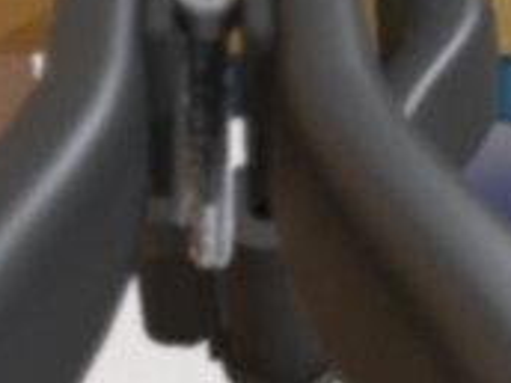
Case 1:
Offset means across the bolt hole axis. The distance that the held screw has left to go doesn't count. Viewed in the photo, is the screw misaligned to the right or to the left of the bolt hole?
Left

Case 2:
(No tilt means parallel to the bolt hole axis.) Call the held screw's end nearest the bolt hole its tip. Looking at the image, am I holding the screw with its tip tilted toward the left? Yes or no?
Yes

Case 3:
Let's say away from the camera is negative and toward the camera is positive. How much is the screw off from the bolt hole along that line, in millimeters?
+5 mm

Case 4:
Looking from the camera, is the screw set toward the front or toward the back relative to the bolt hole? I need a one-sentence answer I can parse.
It is set toward the front.
